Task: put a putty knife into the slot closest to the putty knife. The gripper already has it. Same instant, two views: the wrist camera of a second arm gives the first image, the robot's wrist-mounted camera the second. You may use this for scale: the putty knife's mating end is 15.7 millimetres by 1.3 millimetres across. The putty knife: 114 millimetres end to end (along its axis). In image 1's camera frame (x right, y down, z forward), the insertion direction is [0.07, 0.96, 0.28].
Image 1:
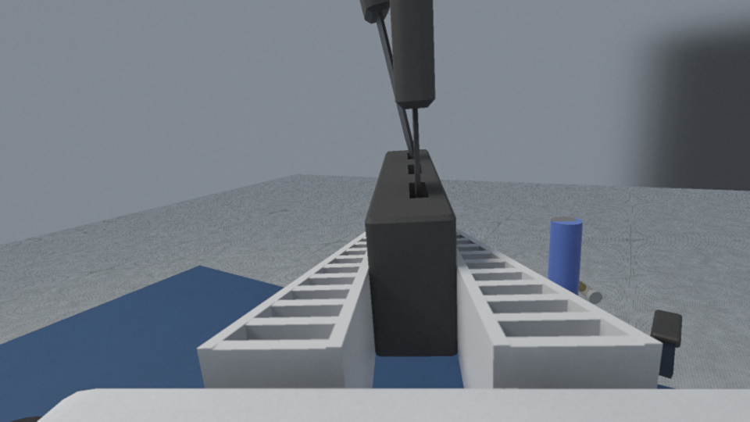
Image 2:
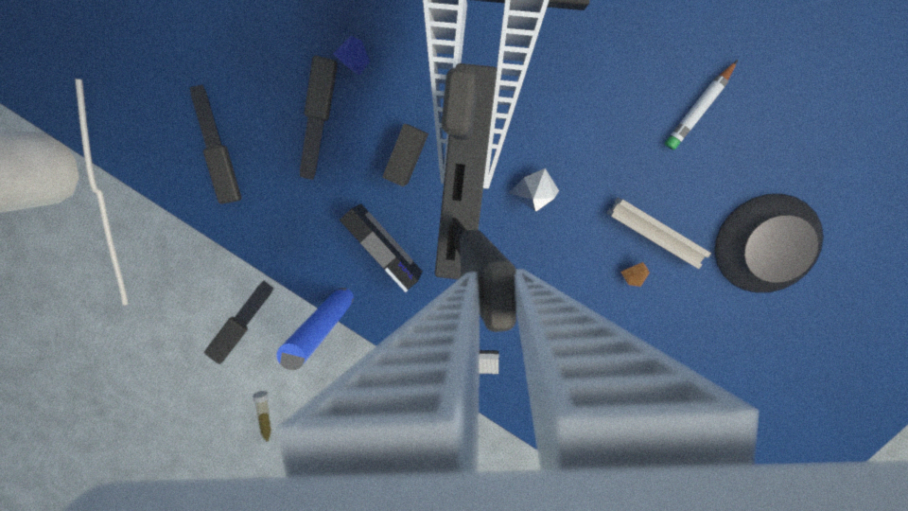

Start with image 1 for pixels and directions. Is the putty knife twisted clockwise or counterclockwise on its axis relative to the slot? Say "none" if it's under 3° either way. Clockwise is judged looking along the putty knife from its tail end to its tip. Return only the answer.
Counterclockwise
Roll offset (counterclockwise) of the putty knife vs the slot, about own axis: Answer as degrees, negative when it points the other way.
+8
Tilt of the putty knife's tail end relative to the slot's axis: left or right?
Left
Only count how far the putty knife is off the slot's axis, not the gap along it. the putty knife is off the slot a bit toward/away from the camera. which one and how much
toward, 7 mm
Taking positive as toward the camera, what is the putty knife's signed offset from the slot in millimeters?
+7 mm
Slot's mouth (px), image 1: (412, 155)
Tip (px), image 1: (413, 157)
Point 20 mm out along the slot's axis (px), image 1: (411, 110)
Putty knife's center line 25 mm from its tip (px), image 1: (399, 99)
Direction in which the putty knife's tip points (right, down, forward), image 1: [0.26, 0.93, 0.24]
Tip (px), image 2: (453, 229)
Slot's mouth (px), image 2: (451, 242)
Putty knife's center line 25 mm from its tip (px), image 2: (460, 239)
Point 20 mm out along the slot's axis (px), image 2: (449, 250)
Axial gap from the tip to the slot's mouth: 1 mm
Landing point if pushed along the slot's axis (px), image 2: (453, 229)
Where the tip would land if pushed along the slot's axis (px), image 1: (413, 158)
